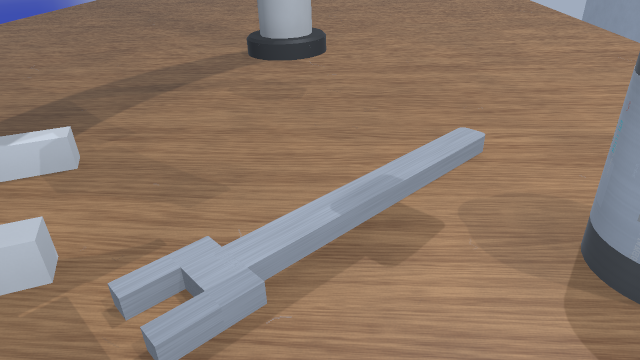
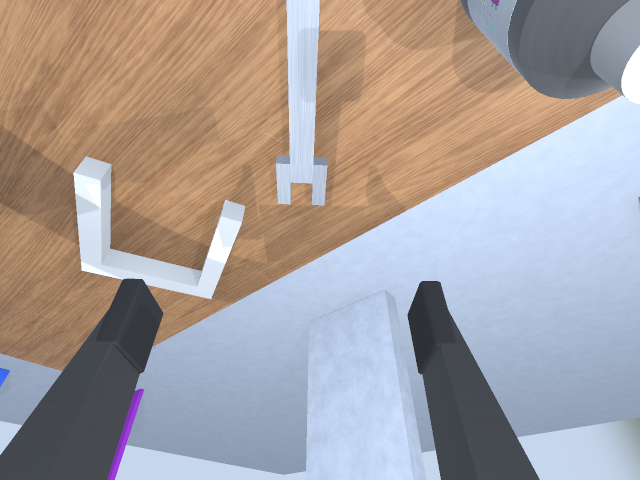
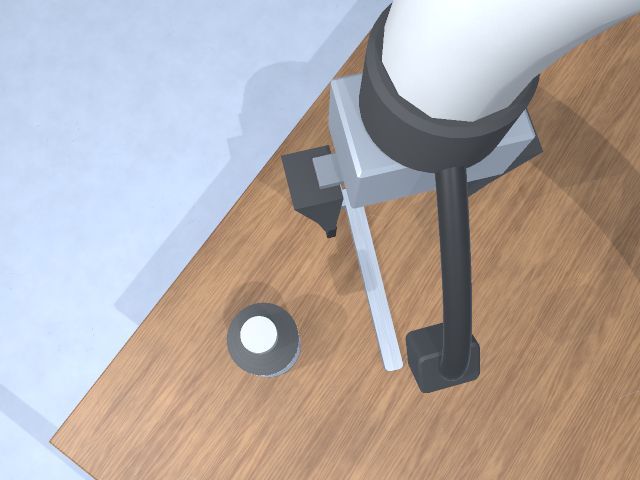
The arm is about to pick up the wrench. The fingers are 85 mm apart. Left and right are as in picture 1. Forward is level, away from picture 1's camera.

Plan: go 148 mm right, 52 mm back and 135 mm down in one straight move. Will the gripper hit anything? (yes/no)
yes
